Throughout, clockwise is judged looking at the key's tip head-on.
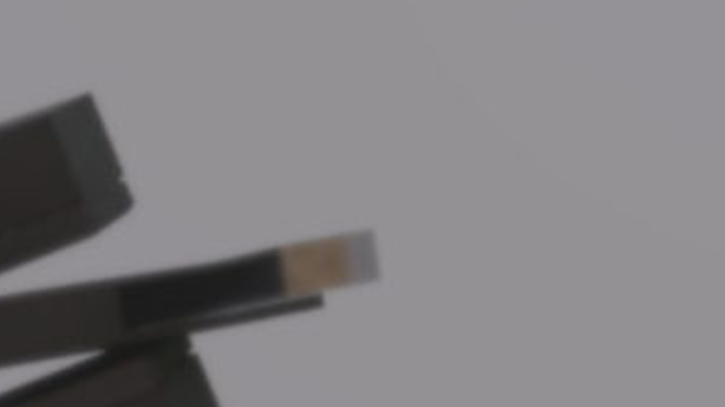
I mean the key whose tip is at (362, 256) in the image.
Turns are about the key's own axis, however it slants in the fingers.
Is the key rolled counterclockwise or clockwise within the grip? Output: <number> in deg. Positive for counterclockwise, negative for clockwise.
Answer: -16
